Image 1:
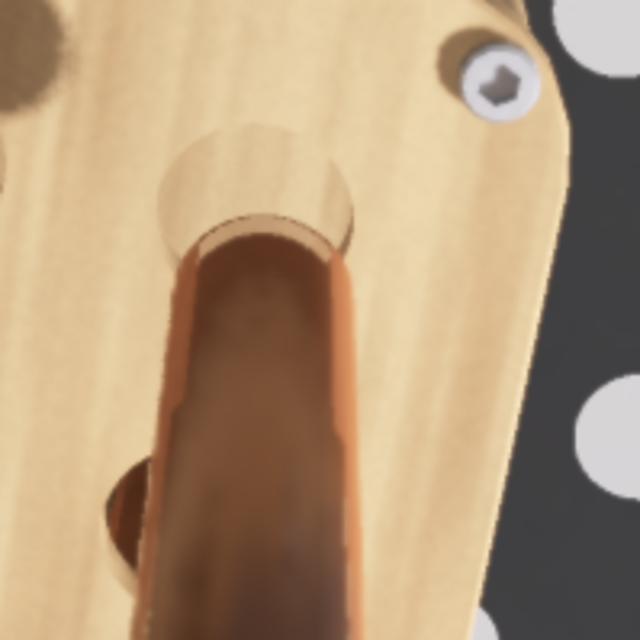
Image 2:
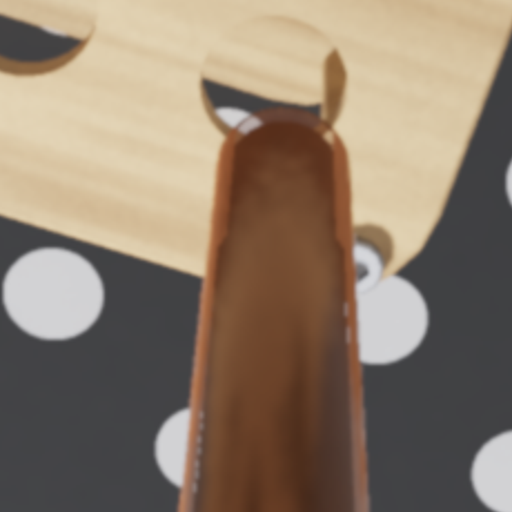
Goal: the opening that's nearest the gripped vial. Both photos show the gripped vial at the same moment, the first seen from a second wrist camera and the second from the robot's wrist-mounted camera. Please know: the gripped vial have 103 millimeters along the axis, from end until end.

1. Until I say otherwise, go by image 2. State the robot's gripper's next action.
Shift the gripped vial 1 mm to the left and 1 mm nearer to the camera. Then push it straight in.
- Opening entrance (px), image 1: [253, 218]
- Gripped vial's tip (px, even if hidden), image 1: [263, 293]
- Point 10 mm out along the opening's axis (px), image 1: [250, 281]
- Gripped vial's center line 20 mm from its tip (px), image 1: [256, 450]
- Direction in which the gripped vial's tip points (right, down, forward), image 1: [0.04, -0.28, 0.96]
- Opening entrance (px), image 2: [273, 85]
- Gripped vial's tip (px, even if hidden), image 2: [283, 165]
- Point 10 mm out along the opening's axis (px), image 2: [271, 131]
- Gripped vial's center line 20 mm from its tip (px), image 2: [280, 282]
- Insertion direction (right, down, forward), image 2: [0.02, -0.29, 0.96]
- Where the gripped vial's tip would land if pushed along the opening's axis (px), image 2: [285, 96]
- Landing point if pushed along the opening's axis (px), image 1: [267, 202]
